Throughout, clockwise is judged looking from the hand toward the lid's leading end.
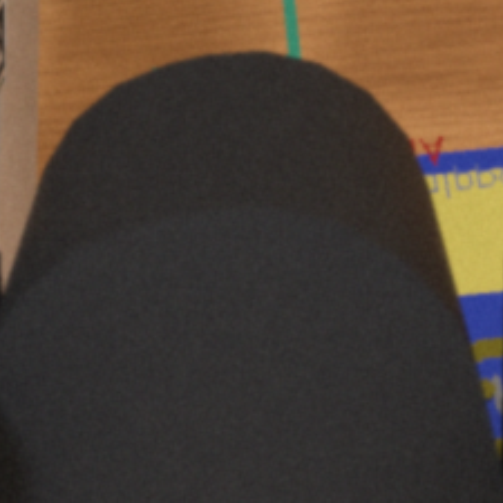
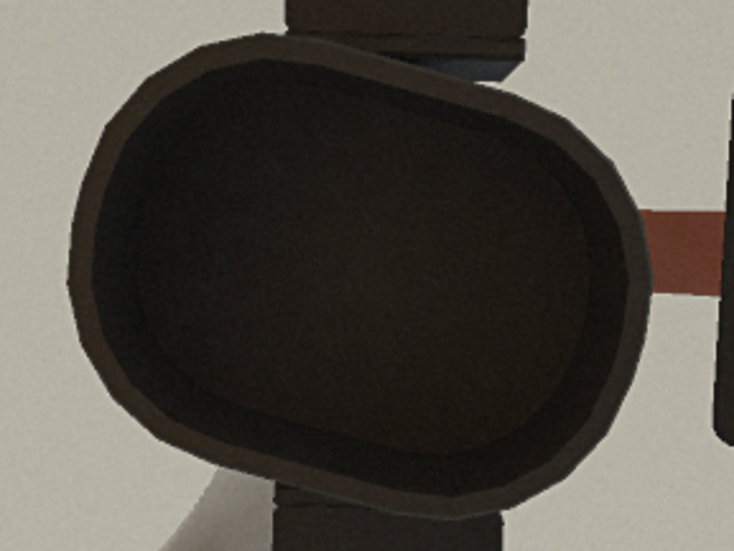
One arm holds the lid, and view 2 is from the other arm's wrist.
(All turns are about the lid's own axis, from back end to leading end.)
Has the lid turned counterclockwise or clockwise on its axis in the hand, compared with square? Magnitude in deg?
14° counterclockwise
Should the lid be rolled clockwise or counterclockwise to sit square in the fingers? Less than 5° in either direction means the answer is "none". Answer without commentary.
clockwise
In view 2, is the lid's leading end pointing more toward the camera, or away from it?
toward
